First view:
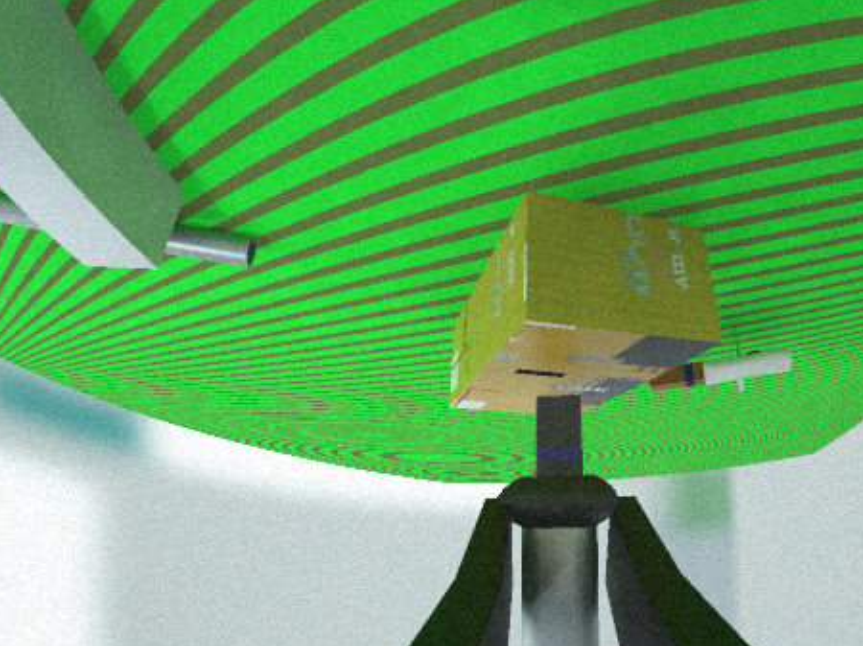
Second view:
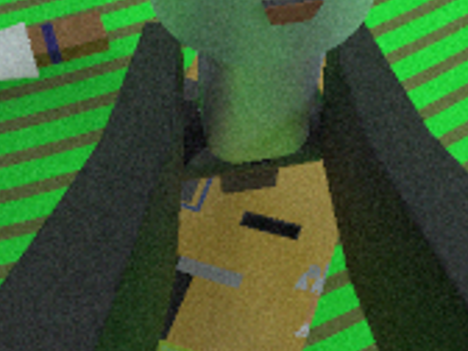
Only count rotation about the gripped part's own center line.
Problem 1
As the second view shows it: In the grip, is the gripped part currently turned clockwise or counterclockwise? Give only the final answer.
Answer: Counterclockwise
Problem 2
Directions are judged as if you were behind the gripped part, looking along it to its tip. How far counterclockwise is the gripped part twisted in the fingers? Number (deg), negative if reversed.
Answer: +8
